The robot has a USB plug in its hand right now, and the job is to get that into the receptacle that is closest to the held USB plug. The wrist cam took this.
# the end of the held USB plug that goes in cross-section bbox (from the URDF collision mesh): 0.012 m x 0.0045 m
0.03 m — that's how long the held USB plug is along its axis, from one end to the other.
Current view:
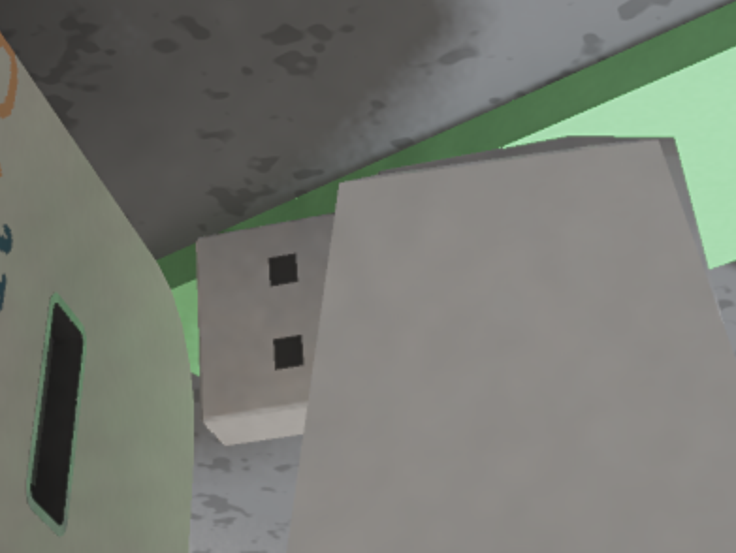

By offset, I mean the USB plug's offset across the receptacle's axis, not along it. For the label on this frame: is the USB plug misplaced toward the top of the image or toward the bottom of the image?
Top

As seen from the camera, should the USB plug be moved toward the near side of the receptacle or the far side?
near

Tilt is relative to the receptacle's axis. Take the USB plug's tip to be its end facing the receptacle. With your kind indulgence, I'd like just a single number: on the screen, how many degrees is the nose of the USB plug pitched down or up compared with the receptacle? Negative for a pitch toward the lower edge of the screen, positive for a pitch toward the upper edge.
-3°
